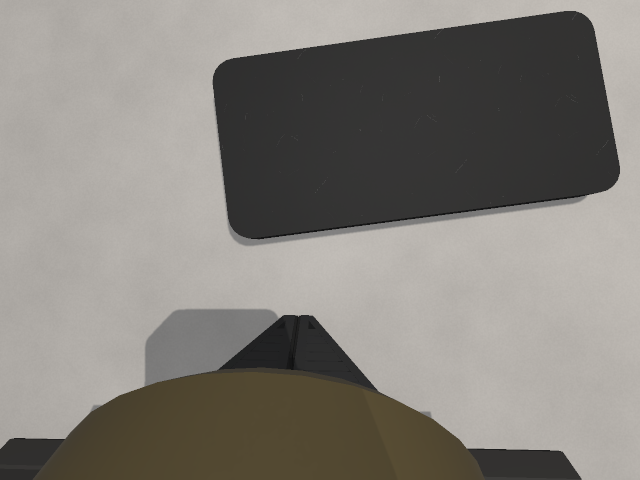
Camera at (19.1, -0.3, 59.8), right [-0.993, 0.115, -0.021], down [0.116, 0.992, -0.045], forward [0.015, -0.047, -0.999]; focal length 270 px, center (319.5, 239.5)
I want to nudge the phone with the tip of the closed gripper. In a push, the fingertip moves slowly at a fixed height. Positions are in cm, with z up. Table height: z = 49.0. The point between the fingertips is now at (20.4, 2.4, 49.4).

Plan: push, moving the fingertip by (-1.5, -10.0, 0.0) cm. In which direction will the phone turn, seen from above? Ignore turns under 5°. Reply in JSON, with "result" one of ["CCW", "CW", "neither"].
{"result": "CW"}
